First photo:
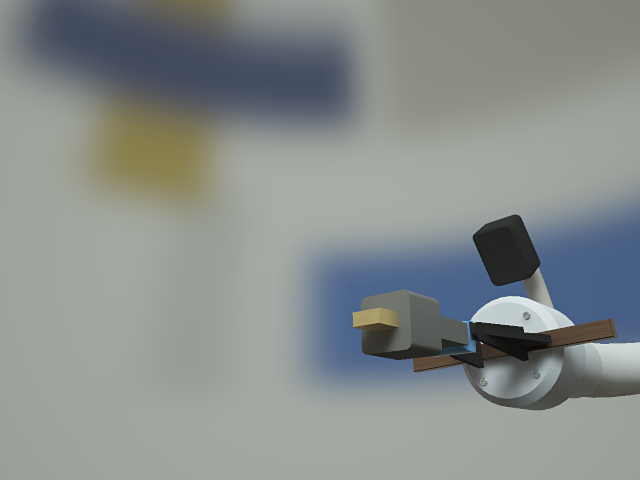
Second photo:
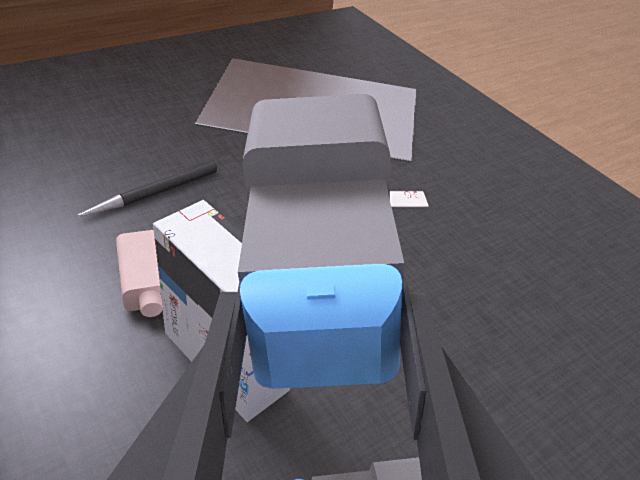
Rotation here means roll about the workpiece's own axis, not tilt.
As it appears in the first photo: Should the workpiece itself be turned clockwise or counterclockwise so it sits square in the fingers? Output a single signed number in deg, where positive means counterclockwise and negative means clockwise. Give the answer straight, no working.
3
